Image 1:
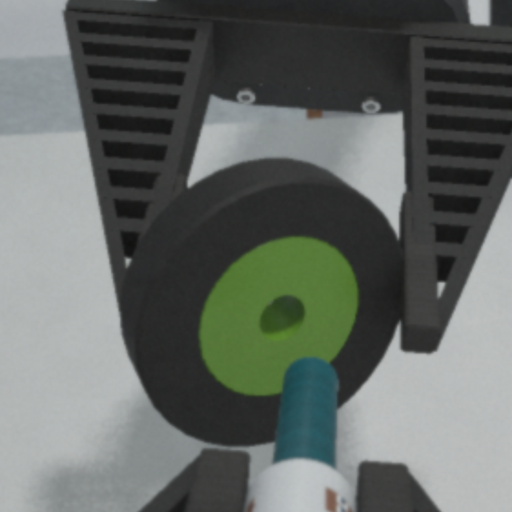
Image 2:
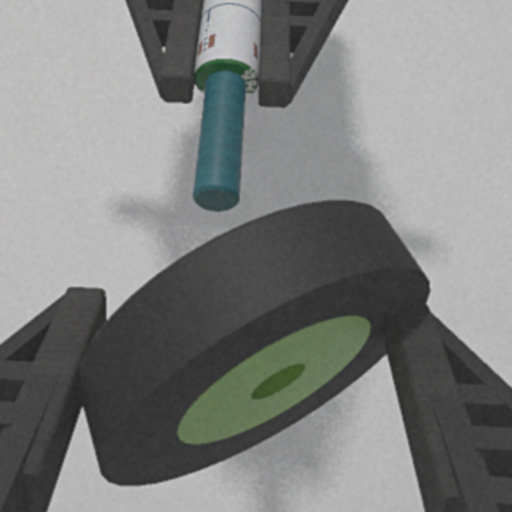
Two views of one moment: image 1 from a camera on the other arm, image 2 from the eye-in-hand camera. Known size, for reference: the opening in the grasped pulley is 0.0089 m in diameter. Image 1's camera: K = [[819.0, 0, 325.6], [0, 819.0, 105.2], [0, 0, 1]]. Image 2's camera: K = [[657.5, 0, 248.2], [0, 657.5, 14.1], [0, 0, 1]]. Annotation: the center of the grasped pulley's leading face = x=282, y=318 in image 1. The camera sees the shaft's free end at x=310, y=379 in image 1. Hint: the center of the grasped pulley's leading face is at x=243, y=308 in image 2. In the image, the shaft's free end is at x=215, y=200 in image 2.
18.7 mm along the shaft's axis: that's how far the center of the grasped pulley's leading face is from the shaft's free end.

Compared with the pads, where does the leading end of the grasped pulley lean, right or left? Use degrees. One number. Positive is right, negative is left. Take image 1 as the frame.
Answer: 28
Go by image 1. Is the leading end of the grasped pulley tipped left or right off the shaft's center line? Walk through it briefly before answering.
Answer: Leading end at x=282, y=318
10 mm back along its center line: x=261, y=293
If it were straight, that would be at x=286, y=292
The difference has a component of 24.6 px left
At about 5.24 px/mm, that's 24.6 / 5.24 = 4.7 mm
Its rear end leans asin(4.7 / 10) = 28° that way, so its leading end points right
So: right
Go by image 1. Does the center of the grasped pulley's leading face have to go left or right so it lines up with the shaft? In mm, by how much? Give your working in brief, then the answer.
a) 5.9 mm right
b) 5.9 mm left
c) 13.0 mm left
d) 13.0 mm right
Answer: Leading end at x=282, y=318, shaft at x=310, y=379
Gap along the axis ≈ 18.7 mm
Pushed straight on, it lands at x=273, y=375
Its miss has a component of 37.3 px left
Scale that way ≈ 6.35 px/mm
Offset = 37.3 / 6.35 = 5.9 mm
So: a
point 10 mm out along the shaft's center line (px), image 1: x=313, y=346
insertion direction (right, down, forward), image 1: [-0.02, 0.23, -0.97]
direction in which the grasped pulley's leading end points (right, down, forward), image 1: [0.45, 0.25, -0.86]
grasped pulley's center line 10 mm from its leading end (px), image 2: x=273, y=369
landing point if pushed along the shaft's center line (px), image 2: x=248, y=202
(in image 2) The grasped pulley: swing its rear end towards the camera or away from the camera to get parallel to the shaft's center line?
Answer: away
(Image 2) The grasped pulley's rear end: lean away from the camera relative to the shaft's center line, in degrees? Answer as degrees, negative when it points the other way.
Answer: -2
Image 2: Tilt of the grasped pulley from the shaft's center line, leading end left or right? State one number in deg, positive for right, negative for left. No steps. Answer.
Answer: -28
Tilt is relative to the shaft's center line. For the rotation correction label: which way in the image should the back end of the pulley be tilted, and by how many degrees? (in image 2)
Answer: Left, 28°
